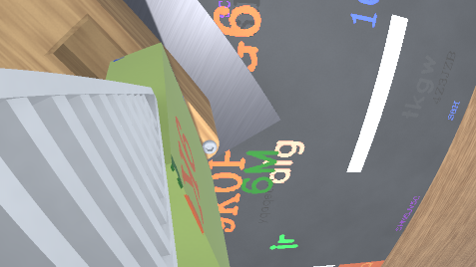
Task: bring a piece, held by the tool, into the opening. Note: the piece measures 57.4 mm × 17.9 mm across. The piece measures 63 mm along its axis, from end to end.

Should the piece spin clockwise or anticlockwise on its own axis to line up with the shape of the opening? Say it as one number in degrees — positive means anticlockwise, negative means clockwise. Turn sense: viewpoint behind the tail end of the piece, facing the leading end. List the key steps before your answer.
Across its leading end, its midline runs from (144, 126) to (188, 111)
Matched to the opening, that would run from (148, 131) to (184, 106)
So it's rolled about 18° clockwise
=> 18
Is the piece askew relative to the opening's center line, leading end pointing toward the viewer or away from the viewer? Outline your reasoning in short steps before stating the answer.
If it were straight, the piece would be seen about 29° from end-on
It's seen about 32° from end-on
Its tail end leans 32 - 29 = 3° away from the viewer, so its leading end points toward the viewer
=> Toward
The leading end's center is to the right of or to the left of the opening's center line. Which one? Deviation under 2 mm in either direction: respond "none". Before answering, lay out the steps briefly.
Leading end at (166, 119), opening at (121, 90)
Gap along the axis ≈ 12.2 mm
Pushed straight in, it lands at (166, 104)
Its miss has a component of 45.8 px to the right
Scale that way ≈ 2.55 px/mm
Offset = 45.8 / 2.55 = 18.0 mm
=> Right
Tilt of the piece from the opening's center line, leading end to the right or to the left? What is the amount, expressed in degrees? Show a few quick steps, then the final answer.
Leading end at (166, 119)
50 mm back along its center line: (174, 223)
If it were straight, that would be at (166, 216)
The difference has a component of 9.4 px to the right
At about 3.9 px/mm, that's 9.4 / 3.9 = 2.4 mm
Its tail end leans asin(2.4 / 50) = 3° that way, so its leading end points to the left
=> 3 deg left
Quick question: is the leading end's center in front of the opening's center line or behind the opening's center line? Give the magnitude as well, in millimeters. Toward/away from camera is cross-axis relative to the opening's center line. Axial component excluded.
3.6 mm behind
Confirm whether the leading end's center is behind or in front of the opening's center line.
Behind
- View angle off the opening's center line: 25 deg
